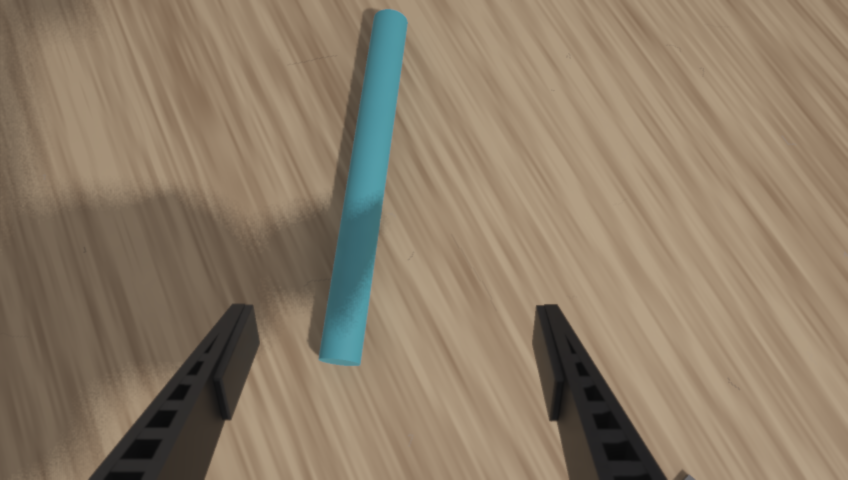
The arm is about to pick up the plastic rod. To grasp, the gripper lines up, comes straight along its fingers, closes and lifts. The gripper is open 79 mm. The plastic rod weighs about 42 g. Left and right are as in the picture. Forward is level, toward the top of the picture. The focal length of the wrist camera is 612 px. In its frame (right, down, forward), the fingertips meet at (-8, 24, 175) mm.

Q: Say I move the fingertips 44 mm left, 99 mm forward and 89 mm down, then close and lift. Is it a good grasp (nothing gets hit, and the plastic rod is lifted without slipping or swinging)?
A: Yes
